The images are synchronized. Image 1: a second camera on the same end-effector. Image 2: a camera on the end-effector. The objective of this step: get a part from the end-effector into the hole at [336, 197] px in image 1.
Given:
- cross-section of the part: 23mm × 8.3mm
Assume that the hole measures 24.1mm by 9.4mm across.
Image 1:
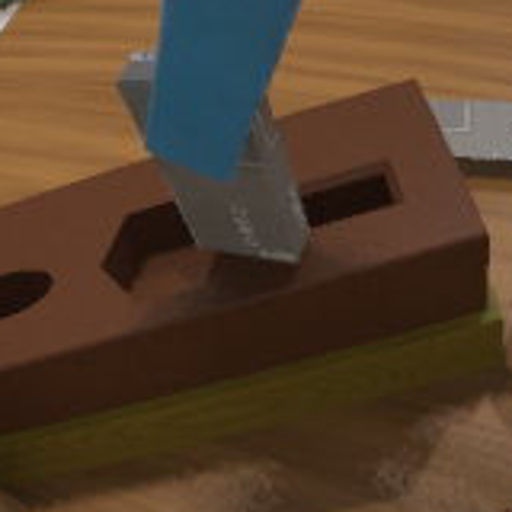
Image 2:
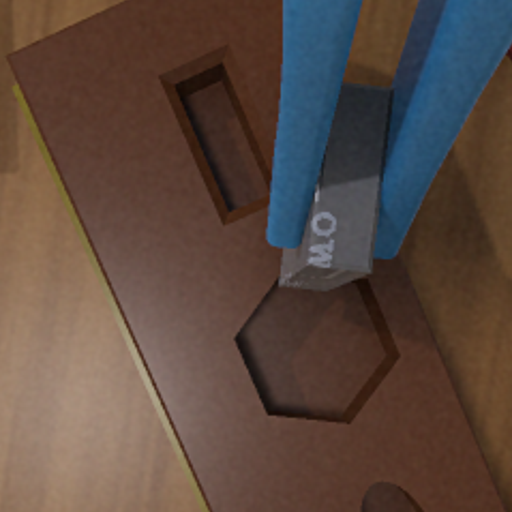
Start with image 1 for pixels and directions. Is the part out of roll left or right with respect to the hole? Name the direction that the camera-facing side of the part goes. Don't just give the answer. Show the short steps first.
Across its leading end, its midline runs from [207, 233] to [301, 249]
Matched to the hole, that would run from [204, 255] to [302, 227]
So it's rolled about 30° left
=> Left
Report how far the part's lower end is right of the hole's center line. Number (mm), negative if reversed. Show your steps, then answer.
Leading end at [253, 241], hole at [336, 197]
Gap along the axis ≈ 2.4 mm
Pushed straight in, it lands at [256, 247]
Its miss has a component of 91.7 px left
Scale that way ≈ 4.62 px/mm
Offset = 91.7 / 4.62 = 19.8 mm
=> -19.8
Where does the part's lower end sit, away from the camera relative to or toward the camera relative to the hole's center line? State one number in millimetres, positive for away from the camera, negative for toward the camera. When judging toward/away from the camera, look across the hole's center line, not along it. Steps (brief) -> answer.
Leading end at [253, 241], hole at [336, 197]
Gap along the axis ≈ 2.4 mm
Pushed straight in, it lands at [256, 247]
Its miss has a component of 24.2 px toward the camera
Scale that way ≈ 3.64 px/mm
Offset = 24.2 / 3.64 = 6.6 mm
=> -6.6
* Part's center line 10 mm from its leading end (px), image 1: [242, 212]
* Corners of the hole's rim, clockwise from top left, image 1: [279, 196], [382, 166], [394, 198], [287, 228]
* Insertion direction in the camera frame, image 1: [0.38, 0.50, 0.78]
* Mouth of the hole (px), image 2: [226, 135]
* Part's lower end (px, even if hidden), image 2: [310, 222]
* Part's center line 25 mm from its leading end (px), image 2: [327, 203]
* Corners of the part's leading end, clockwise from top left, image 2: [297, 156], [337, 161], [322, 287], [282, 282]
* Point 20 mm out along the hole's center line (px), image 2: [229, 110]
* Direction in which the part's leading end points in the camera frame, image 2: [0.00, -0.10, 0.99]
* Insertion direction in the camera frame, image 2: [0.00, -0.10, 0.99]
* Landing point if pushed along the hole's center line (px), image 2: [308, 223]
